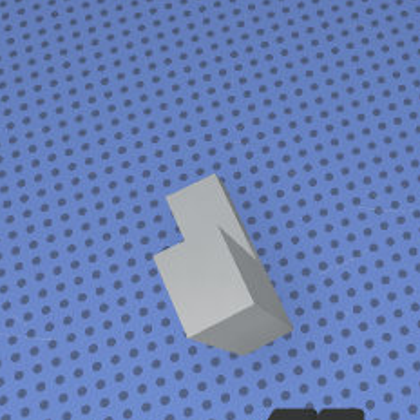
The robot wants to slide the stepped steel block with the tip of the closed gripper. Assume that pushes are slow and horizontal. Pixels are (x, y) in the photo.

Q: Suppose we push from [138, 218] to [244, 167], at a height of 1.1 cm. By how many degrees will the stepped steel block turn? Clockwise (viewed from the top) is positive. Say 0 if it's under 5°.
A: 42
